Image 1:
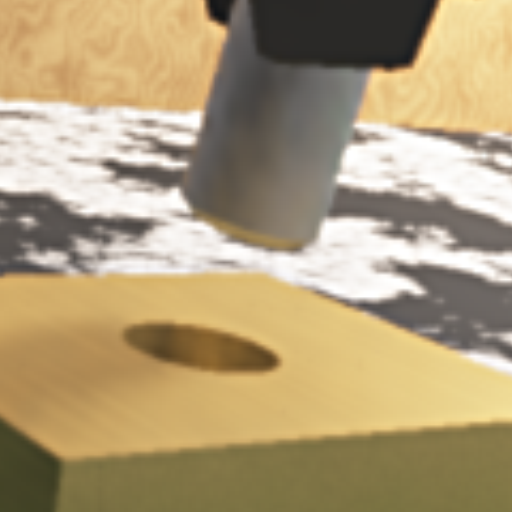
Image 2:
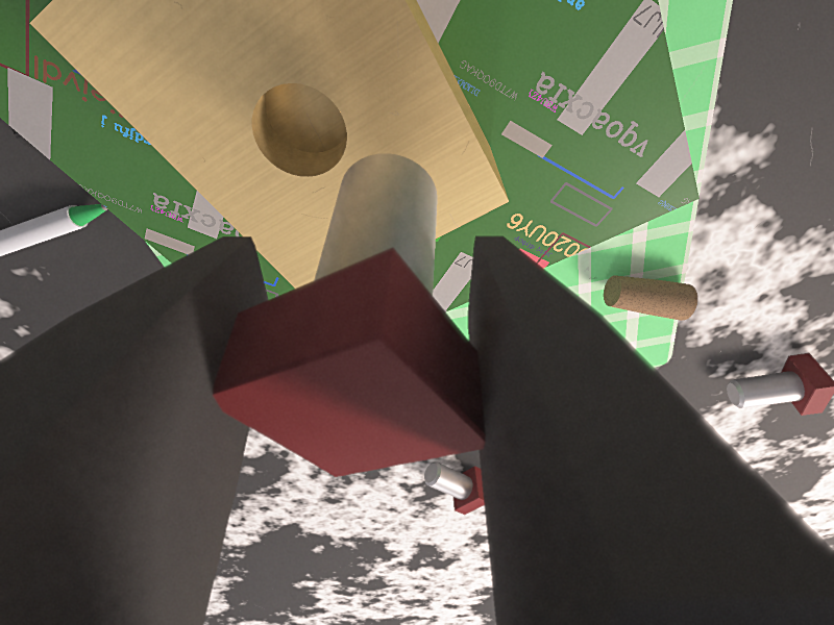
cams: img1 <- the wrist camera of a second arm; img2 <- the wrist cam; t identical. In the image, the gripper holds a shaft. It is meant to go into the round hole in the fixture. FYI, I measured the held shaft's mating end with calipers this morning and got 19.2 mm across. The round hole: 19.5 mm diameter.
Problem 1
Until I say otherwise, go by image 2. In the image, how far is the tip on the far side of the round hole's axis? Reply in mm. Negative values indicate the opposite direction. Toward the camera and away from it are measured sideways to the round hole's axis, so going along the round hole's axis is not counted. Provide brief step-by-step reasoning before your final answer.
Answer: Image 2: tip at [389, 191], round hole at [300, 133]
Image 1: tip at [245, 226], round hole at [200, 347]
Let g be the gap along the axis, d the offset away from image 2's camera, and s the offset to the right in image 2
s ≈ 19.9 mm
In image 2 it looks 2.1 mm out along the axis: 0.41 g + 0.89 d - 0.21 s = 2.1
In image 1 it looks 16.7 mm out along the axis: 0.96 g - 0.03 d + 0.27 s = 16.7
Solving: g = 11.8 mm, d = 1.6 mm
So: 1.6

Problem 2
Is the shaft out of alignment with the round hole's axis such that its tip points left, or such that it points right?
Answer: Right

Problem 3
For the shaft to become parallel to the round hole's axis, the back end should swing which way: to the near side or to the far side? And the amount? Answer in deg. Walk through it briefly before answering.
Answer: Tip at [389, 191]
50 mm back along its center line: [354, 415]
If it were straight, that would be at [382, 387]
The difference has a component of 36.6 px to the far side
At about 5.02 px/mm, that's 36.6 / 5.02 = 7.3 mm
Its back end leans asin(7.3 / 50) = 8° that way, so its tip points to the near side
So: 8° to the near side

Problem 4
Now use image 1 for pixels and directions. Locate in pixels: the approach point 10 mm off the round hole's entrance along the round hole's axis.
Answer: [211, 267]

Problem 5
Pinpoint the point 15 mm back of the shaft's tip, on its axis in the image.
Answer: [277, 121]

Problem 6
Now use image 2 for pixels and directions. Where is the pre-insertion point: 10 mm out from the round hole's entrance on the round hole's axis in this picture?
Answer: [291, 153]

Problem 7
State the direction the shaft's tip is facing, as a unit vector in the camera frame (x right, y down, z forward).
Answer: [0.06, -0.76, 0.65]

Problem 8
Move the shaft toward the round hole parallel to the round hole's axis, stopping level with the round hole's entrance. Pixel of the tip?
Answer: [390, 165]

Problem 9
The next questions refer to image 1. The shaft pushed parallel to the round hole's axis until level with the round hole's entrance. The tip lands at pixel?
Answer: [232, 312]
